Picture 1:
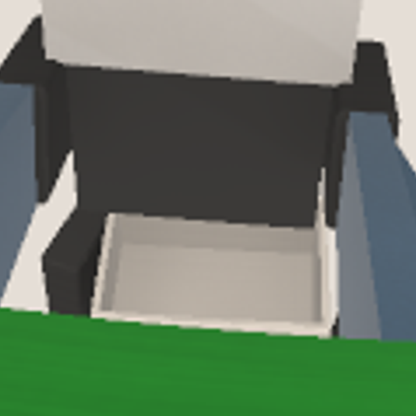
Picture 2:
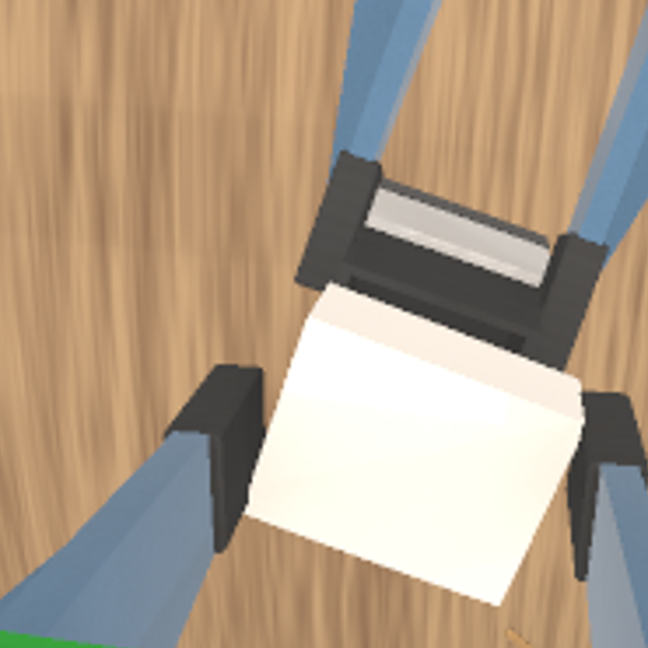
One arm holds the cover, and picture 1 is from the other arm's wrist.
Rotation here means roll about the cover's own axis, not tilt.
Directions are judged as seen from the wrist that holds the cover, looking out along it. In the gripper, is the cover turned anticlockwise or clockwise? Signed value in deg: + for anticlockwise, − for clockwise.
-18
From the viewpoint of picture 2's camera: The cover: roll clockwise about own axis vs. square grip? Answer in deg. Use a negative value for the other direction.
+18
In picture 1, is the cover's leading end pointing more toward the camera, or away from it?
Toward
